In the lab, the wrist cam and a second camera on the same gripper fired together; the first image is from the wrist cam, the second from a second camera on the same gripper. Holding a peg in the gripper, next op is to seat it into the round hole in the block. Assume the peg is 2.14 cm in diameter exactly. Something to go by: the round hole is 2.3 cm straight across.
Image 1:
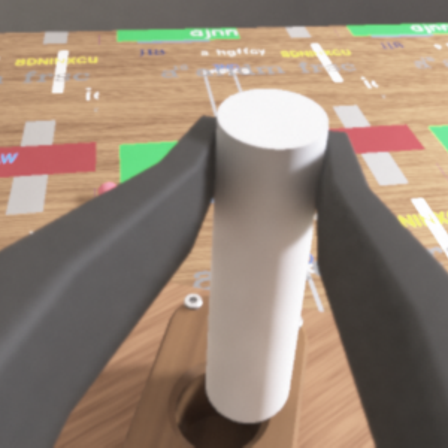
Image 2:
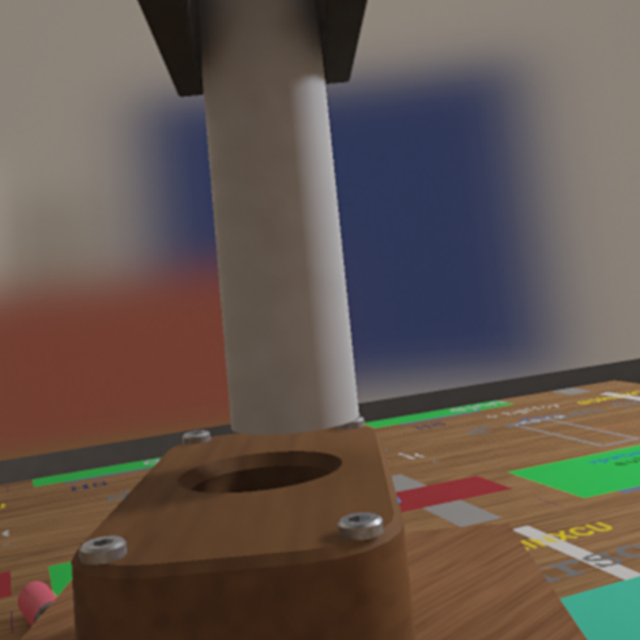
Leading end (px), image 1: (247, 382)
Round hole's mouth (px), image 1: (219, 405)
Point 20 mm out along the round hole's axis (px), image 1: (223, 354)
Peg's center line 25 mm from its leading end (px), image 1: (253, 315)
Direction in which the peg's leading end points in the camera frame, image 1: [-0.07, 0.87, 0.49]
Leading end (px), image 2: (295, 421)
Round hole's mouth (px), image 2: (260, 470)
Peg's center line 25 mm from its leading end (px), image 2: (281, 271)
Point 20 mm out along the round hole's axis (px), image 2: (249, 345)
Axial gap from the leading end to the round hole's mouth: 6.7 mm
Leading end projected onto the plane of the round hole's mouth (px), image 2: (299, 462)
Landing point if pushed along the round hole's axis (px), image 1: (245, 398)
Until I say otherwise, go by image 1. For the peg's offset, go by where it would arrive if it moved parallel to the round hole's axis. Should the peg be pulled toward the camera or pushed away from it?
pulled
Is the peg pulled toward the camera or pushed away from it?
pushed
